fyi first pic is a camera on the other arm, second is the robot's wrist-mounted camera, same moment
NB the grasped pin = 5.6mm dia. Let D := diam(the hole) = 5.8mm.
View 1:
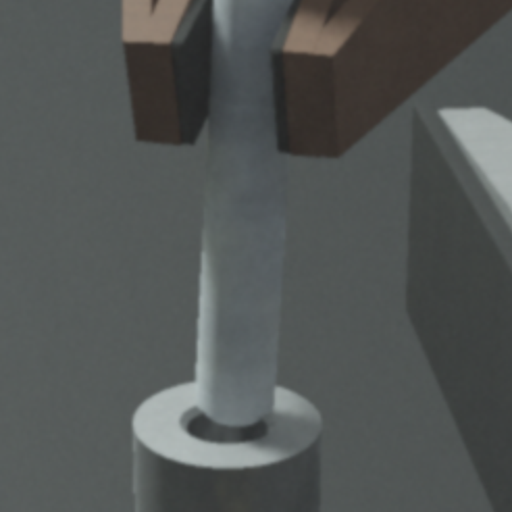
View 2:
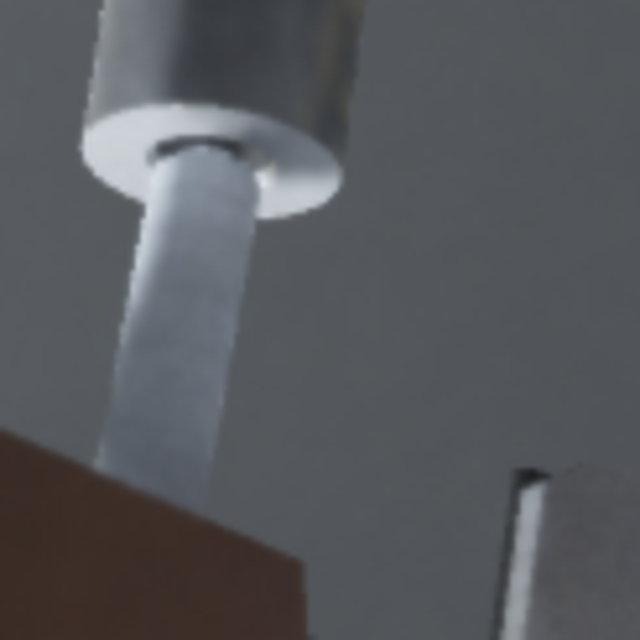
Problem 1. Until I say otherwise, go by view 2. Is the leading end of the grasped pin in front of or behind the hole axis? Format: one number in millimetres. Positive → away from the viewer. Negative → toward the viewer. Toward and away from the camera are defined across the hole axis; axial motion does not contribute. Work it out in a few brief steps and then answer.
View 2: leading end at (210, 165), hole at (210, 164)
View 1: leading end at (234, 415), hole at (227, 421)
Let g be the gap along the axis, d the offset away from view 2's camera, and s the offset to the right in view 2
s ≈ 0.0 mm
In view 2 it looks 0.0 mm out along the axis: 0.91 g + 0.41 d = 0.0
In view 1 it looks 0.5 mm across the axis (right is positive): -0.84 d + 0.54 s = 0.5
Solving: g = 0.3 mm, d = -0.6 mm
Final answer: -0.6
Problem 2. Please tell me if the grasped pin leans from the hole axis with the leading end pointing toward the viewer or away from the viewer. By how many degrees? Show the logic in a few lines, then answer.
If it were straight, the grasped pin would be seen about 66° from end-on
It's seen about 61° from end-on
Its rear end leans 66 - 61 = 5° toward the viewer, so its leading end points away from the viewer
Final answer: away, 5 degrees
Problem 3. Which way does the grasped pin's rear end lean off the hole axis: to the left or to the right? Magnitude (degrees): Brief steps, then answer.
Leading end at (210, 165)
10 mm back along its center line: (177, 342)
If it were straight, that would be at (183, 349)
The difference has a component of 7.2 px to the left
At about 19.88 px/mm, that's 7.2 / 19.88 = 0.4 mm
Its rear end leans asin(0.4 / 10) = 2° that way, so its leading end points to the right
Final answer: left, 2 degrees
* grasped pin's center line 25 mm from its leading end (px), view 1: (252, 72)
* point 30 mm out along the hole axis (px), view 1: (226, 12)
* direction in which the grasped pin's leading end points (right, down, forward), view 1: [-0.01, 0.94, 0.35]
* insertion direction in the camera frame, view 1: [0.04, 0.91, 0.41]
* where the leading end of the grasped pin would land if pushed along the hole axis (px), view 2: (211, 159)
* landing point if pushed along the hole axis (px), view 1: (234, 419)
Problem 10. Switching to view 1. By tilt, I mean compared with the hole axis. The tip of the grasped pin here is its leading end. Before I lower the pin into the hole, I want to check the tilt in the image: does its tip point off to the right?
No
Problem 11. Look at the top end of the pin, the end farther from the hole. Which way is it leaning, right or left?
Right
